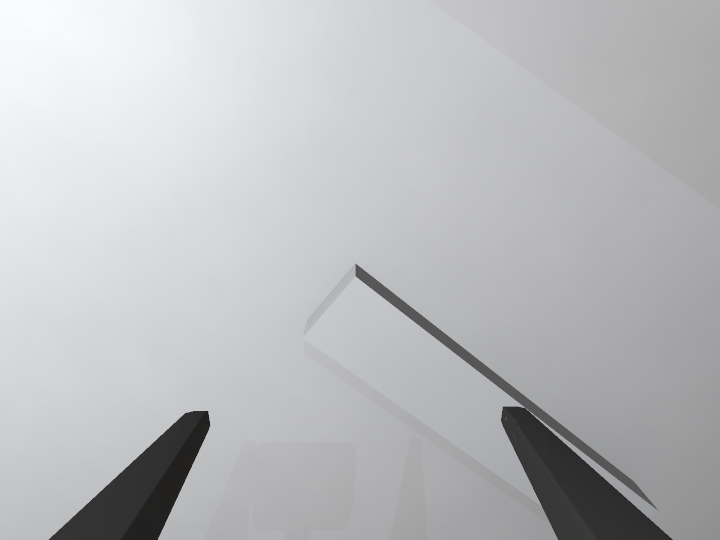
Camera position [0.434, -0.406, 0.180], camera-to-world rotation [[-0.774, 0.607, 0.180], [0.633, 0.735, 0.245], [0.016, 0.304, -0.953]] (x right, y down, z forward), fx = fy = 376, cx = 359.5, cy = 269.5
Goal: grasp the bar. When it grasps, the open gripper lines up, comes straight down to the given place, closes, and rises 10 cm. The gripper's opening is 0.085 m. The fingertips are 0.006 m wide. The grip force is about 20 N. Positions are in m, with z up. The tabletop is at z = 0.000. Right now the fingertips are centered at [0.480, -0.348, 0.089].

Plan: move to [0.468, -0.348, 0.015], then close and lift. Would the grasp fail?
Yes.

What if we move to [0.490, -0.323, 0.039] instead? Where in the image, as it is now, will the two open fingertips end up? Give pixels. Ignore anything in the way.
[278, 390] and [472, 387]

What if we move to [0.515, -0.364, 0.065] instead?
[132, 396] and [370, 392]

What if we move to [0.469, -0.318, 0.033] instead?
[322, 362] and [512, 359]
